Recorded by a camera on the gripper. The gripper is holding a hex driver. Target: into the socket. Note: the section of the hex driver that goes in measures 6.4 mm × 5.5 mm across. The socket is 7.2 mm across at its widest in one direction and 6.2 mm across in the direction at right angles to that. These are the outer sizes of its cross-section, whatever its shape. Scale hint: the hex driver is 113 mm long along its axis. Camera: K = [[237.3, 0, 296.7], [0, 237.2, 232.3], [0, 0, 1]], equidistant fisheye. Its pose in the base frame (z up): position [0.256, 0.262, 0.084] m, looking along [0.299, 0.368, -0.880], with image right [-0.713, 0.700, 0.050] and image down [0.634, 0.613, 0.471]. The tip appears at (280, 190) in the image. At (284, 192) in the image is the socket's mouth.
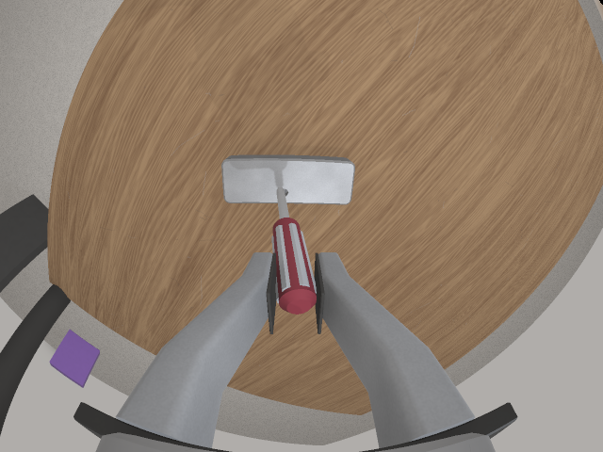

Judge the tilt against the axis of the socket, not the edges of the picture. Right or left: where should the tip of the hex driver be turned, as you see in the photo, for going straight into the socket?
right
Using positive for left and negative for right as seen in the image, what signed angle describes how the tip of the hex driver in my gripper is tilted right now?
5°
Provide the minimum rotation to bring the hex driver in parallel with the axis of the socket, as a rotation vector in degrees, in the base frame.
[8, -2, 0]
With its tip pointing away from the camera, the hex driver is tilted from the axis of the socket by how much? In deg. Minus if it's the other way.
-7
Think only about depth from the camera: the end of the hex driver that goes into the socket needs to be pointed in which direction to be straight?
Away from the camera
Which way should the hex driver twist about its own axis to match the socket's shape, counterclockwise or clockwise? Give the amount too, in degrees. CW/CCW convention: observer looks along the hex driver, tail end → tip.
Hard to tell from this view: somewhere between 28° clockwise and 4° counterclockwise. A closer look or another angle would help.
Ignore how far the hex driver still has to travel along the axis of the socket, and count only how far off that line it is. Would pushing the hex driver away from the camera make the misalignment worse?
No
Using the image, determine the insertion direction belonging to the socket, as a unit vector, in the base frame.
[0.00, 0.00, -1.00]
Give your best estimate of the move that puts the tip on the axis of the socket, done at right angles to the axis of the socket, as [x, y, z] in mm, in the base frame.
[0.5, 5.0, 0.0]
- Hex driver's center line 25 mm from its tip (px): (282, 205)
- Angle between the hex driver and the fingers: 13°
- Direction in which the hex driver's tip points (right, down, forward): [-0.13, -0.57, 0.81]
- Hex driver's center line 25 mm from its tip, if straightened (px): (279, 201)
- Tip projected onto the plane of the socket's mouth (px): (280, 188)
